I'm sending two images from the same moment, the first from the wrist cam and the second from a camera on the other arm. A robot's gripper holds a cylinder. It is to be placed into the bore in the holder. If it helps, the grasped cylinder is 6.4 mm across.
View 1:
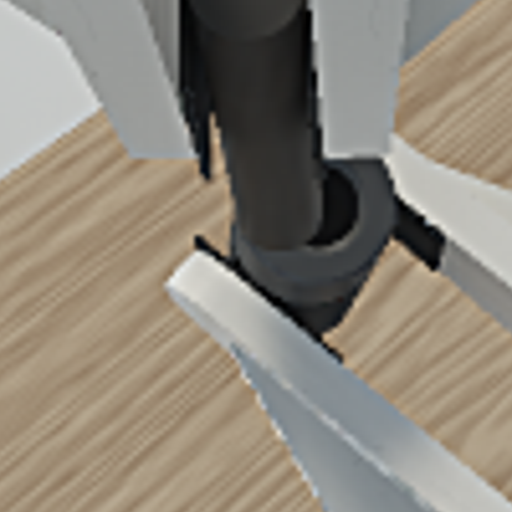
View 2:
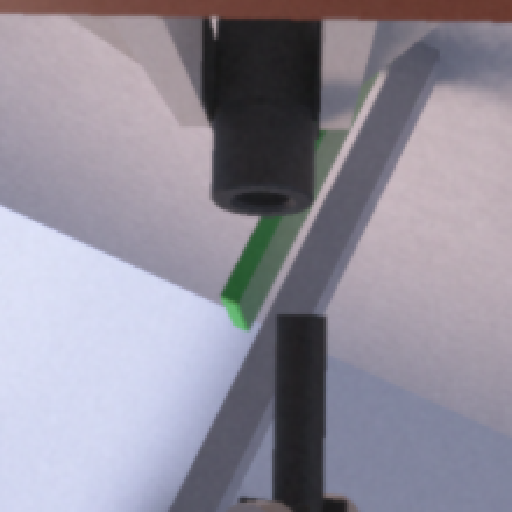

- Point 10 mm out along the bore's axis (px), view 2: (260,278)
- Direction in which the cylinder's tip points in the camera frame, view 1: [0.00, 0.17, 0.99]
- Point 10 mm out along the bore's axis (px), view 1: (326,177)
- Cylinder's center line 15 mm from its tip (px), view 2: (299,436)
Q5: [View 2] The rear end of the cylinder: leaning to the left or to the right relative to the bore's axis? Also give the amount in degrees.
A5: 0 degrees
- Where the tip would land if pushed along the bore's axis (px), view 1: (269,245)
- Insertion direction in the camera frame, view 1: [-0.09, 0.08, 0.99]
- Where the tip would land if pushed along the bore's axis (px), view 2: (303,204)
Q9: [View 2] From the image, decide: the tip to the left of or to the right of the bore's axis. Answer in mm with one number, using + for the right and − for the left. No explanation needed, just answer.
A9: 5
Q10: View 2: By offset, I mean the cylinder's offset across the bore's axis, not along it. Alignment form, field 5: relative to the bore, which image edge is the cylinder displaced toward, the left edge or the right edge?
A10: Right edge
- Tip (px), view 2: (301,315)
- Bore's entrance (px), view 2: (262,202)
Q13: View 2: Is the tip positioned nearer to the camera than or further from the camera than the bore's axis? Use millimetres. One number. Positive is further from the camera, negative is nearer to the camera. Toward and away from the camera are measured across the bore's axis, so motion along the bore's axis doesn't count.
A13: 0
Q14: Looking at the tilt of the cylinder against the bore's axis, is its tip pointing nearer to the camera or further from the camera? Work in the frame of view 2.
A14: Nearer
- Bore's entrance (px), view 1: (317,203)
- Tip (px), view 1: (279,209)
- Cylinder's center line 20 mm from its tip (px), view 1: (266,121)
